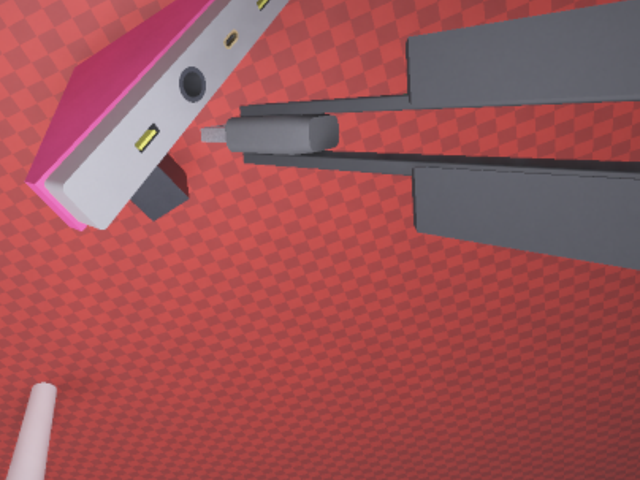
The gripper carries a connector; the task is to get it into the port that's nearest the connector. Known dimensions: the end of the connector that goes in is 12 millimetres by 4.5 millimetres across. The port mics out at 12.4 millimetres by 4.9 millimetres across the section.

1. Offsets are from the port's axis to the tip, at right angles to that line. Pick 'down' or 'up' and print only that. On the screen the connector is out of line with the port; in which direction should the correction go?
down
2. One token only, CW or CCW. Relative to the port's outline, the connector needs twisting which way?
CCW
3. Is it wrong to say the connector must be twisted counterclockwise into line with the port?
No
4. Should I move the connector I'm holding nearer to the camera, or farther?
I should move it nearer.
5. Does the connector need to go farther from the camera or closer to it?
Closer to the camera, by 2 mm.
